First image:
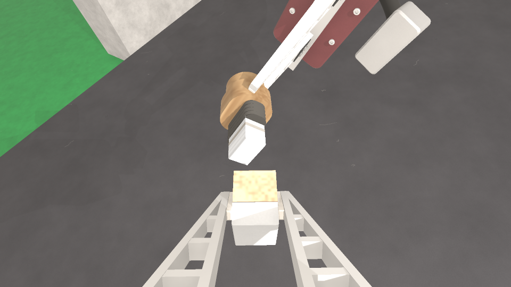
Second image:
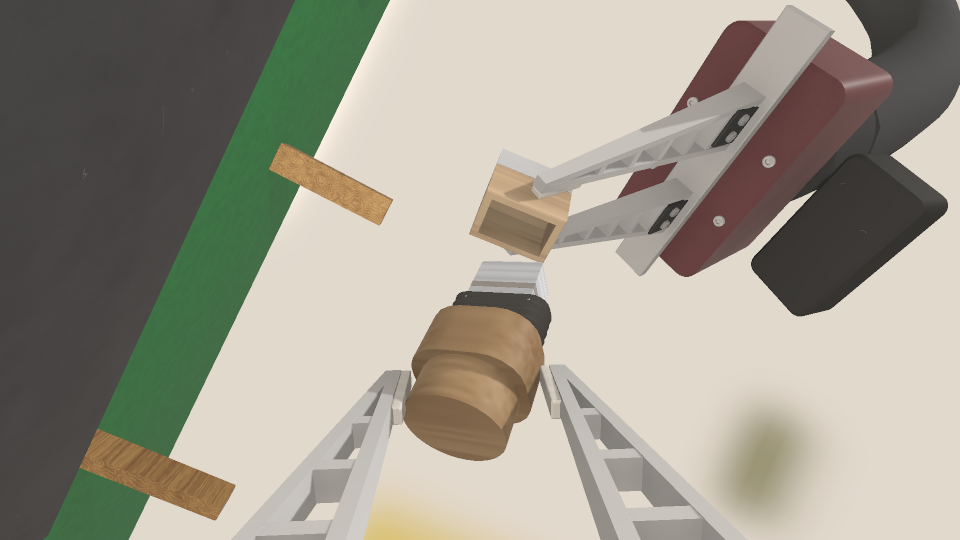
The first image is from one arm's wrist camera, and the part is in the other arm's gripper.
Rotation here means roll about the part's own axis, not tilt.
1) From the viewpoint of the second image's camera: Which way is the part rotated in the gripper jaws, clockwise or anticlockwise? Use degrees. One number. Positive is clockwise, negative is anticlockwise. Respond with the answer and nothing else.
-12.5

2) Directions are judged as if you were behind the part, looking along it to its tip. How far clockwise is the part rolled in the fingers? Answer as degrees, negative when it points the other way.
-12.5

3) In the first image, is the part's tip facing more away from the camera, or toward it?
toward

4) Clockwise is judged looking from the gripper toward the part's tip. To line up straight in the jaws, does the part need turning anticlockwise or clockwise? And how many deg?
clockwise, 12.5°
